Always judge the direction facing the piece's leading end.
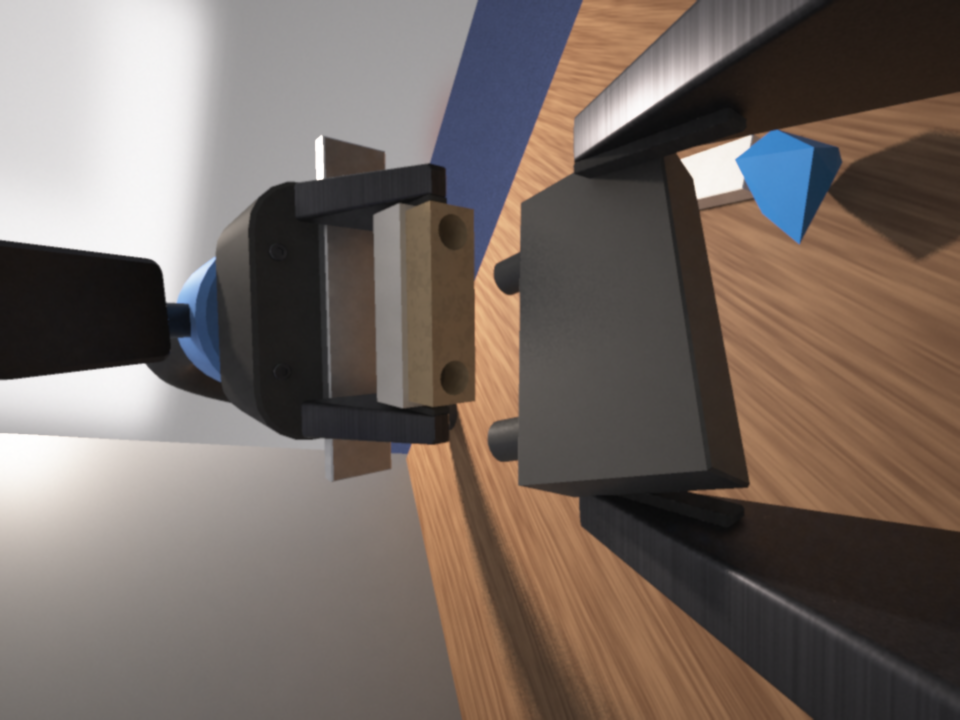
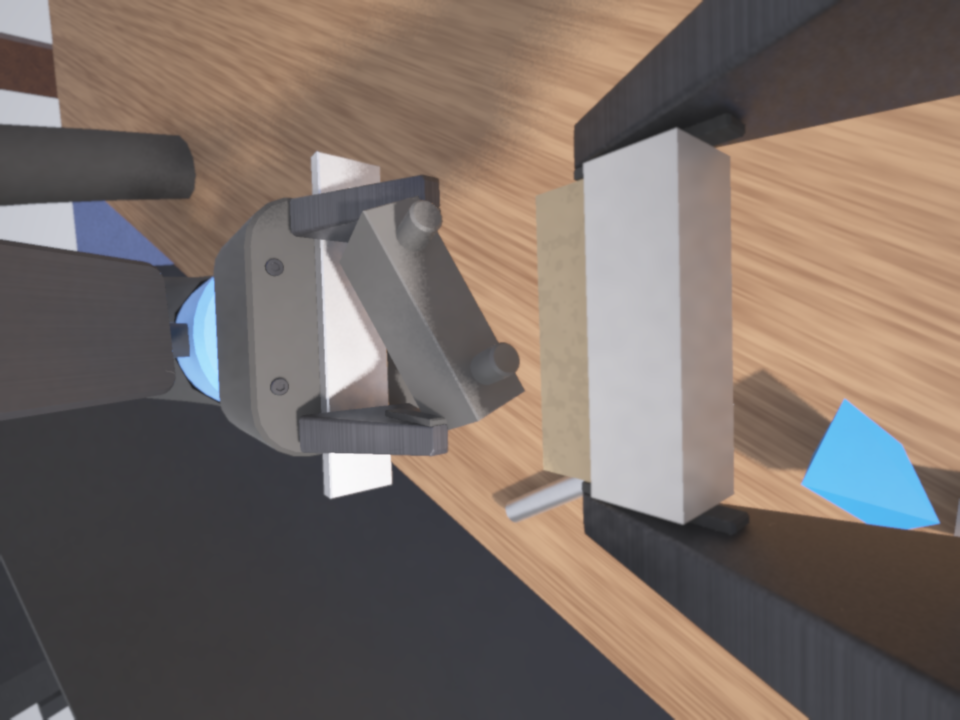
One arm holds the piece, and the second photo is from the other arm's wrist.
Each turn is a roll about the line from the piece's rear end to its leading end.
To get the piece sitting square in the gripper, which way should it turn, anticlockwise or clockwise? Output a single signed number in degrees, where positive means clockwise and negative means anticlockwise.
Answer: 23
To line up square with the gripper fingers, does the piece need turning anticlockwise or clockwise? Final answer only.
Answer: clockwise
